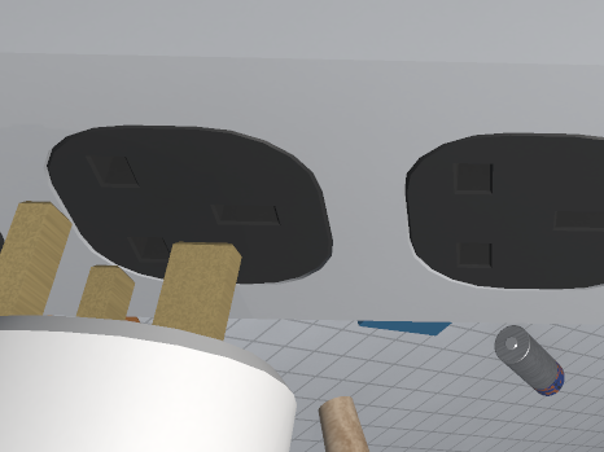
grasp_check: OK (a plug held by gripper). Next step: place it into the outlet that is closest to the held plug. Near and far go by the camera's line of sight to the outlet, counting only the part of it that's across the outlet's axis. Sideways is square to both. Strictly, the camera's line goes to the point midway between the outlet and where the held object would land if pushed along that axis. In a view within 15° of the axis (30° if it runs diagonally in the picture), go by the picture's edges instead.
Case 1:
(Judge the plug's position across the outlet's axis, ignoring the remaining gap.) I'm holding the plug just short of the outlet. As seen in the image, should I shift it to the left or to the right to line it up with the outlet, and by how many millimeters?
To the right, 5 mm

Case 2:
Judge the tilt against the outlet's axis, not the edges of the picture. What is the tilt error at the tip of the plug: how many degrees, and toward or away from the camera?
9° toward the camera

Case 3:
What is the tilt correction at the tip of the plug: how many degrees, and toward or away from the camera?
9° away from the camera

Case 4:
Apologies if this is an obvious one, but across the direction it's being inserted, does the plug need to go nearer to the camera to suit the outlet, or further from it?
further

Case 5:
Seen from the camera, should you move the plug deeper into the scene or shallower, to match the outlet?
Deeper

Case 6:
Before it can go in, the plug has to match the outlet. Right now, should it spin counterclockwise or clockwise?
clockwise

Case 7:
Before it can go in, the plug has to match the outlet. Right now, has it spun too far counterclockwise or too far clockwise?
counterclockwise
